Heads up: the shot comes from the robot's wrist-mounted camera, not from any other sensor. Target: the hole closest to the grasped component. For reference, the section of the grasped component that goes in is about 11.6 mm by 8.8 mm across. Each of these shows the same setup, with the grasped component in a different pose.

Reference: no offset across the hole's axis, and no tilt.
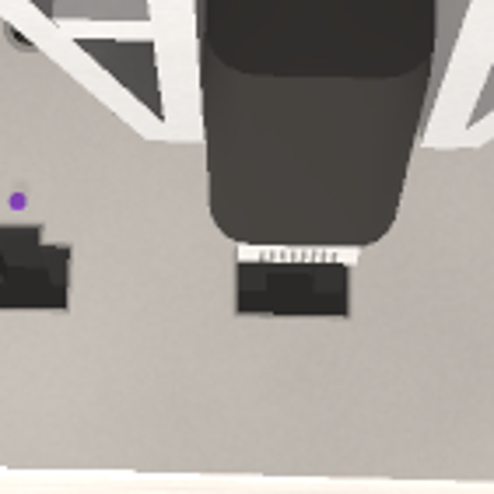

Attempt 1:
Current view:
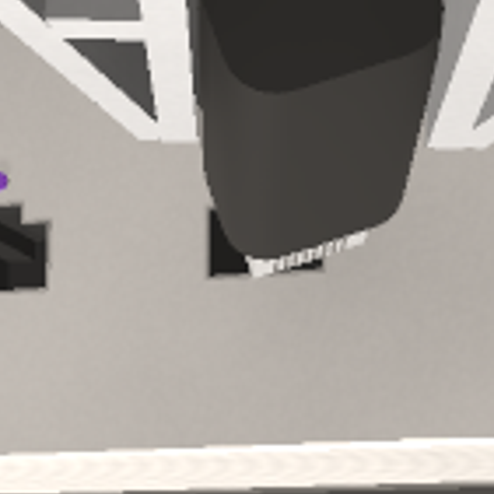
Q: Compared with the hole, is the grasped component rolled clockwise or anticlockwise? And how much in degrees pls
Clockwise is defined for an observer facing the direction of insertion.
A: anticlockwise, 20°
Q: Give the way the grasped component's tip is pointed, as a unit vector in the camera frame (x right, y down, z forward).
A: [0.01, 0.39, 0.92]

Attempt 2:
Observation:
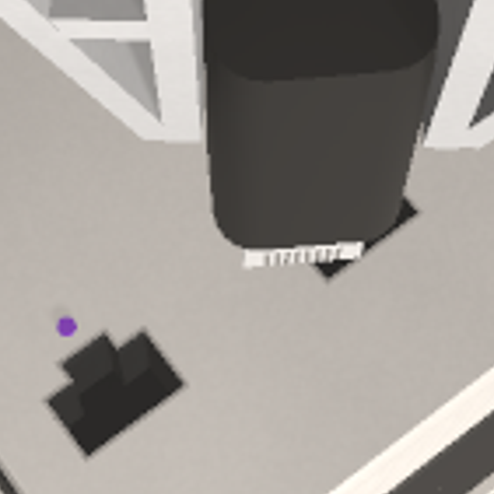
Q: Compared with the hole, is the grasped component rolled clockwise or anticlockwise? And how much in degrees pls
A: clockwise, 32°
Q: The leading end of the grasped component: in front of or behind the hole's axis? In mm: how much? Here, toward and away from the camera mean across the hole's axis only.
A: in front, 5.0 mm
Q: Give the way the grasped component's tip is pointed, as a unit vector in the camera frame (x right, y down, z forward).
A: [0.01, 0.39, 0.92]

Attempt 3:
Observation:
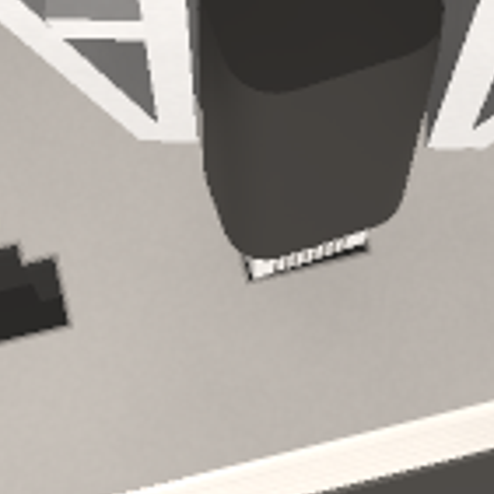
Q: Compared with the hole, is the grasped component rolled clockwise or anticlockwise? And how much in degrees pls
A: anticlockwise, 5°
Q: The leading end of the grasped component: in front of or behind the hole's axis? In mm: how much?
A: in front, 0.1 mm
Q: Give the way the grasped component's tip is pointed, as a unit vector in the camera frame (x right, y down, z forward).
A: [0.01, 0.39, 0.92]

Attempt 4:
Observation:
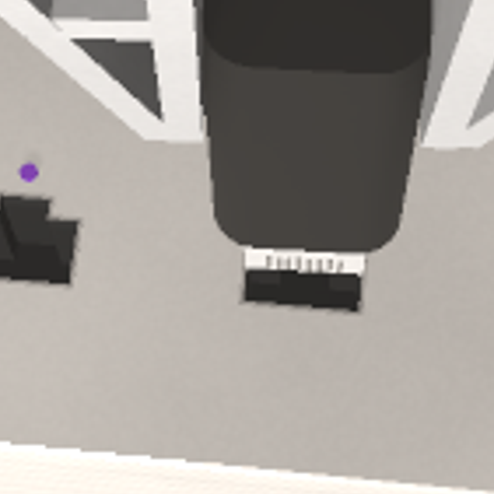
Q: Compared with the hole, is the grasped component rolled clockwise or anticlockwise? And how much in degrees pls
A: anticlockwise, 2°
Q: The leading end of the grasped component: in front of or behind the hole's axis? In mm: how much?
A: in front, 0.2 mm
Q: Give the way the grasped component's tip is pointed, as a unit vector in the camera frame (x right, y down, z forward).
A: [0.03, 0.41, 0.91]

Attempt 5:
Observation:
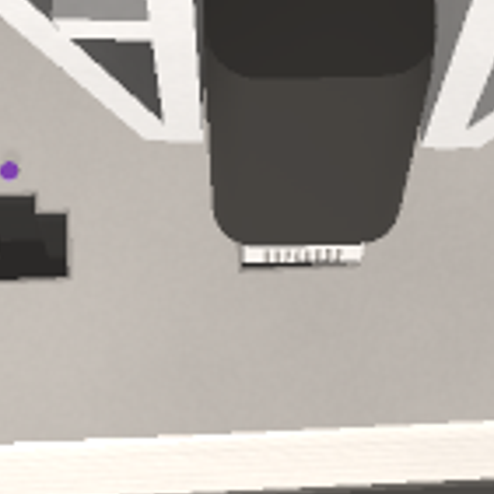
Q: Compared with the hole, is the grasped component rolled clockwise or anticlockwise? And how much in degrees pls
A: clockwise, 1°
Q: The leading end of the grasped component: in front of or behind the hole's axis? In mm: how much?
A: in front, 3.3 mm
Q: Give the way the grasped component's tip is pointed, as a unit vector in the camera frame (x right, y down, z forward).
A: [0.02, 0.39, 0.92]

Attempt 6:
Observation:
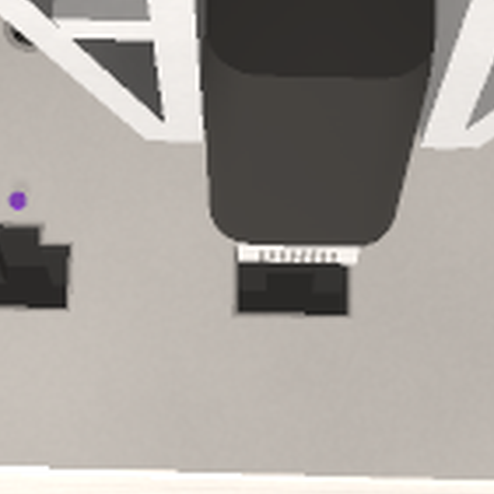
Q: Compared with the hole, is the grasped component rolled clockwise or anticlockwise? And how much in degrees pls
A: 0°
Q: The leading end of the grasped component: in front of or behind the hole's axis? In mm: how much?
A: in front, 0.2 mm
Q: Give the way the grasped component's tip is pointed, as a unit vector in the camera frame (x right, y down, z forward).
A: [0.01, 0.39, 0.92]

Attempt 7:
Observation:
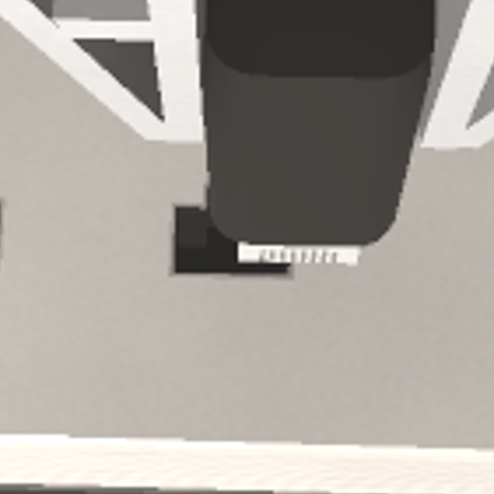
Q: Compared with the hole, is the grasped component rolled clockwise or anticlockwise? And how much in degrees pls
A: 0°
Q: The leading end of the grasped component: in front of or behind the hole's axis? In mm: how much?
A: in front, 0.8 mm
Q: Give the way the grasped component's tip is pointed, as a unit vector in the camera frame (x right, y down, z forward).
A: [0.01, 0.39, 0.92]
